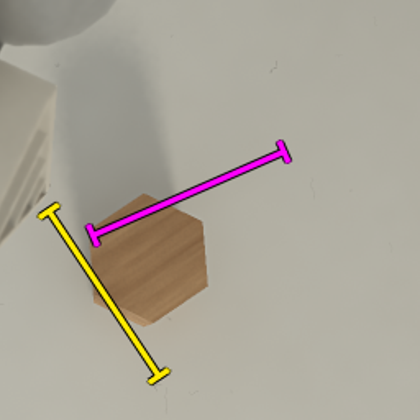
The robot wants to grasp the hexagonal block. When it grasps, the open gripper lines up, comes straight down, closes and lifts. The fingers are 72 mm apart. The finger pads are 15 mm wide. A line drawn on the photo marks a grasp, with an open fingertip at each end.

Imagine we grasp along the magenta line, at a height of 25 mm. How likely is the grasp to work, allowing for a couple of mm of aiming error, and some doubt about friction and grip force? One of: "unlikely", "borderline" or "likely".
unlikely
